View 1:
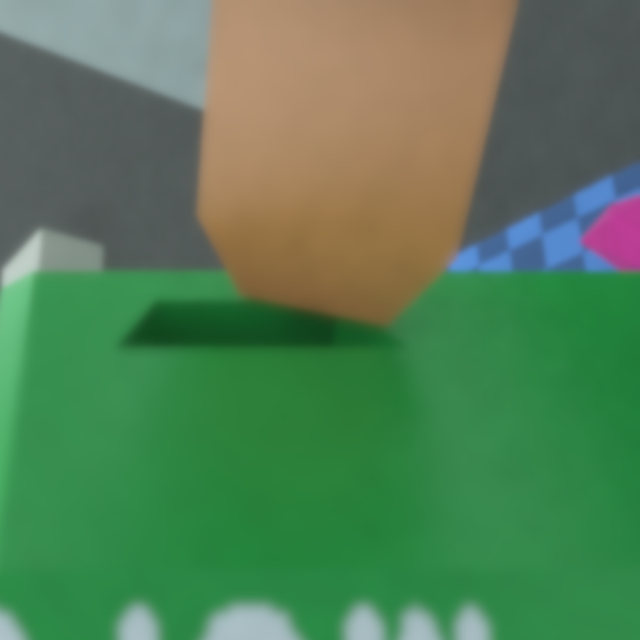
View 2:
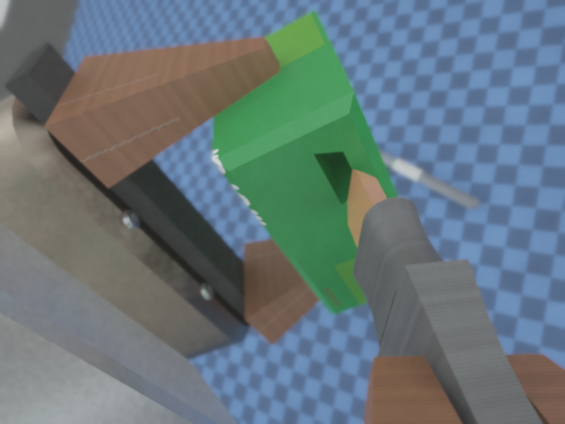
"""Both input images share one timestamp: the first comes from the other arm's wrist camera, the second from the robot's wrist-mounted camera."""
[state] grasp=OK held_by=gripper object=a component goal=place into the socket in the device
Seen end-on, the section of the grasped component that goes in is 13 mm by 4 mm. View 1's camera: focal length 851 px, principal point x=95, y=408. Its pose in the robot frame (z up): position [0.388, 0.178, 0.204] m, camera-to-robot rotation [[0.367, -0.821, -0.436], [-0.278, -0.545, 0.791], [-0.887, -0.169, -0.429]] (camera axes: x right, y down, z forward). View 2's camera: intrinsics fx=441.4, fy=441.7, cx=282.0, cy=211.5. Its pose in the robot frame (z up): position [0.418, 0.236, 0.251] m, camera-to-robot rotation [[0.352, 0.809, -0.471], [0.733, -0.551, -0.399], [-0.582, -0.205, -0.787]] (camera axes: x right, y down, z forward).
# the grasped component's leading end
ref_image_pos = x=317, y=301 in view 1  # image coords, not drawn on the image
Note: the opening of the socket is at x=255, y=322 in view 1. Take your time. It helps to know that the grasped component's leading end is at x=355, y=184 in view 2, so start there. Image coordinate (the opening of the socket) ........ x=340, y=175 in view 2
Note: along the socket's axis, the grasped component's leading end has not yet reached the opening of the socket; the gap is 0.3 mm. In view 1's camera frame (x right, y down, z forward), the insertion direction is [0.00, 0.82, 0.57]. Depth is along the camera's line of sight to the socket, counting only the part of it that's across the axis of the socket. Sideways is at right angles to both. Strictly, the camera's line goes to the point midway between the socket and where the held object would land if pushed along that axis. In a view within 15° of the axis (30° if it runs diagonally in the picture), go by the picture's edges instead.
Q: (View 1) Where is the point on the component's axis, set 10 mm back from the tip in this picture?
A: x=346, y=110

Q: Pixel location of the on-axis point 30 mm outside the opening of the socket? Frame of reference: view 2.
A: x=381, y=301

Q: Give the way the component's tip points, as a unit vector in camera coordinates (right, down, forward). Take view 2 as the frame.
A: [-0.16, -0.65, 0.74]

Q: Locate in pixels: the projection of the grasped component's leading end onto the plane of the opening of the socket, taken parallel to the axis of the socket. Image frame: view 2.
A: x=355, y=184

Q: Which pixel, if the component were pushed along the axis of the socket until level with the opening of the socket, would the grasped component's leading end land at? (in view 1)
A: x=316, y=306

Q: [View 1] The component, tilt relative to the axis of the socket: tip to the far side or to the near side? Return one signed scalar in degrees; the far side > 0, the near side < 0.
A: -3.3

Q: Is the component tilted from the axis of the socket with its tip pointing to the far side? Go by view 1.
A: no

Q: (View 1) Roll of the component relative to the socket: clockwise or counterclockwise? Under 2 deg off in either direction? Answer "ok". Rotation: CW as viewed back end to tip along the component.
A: clockwise

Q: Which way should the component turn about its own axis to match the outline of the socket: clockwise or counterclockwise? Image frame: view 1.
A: counterclockwise

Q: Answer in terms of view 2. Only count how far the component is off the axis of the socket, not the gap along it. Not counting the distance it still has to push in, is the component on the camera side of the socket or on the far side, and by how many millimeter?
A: On the far side, 3.4 mm.

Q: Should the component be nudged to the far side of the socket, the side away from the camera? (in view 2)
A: No
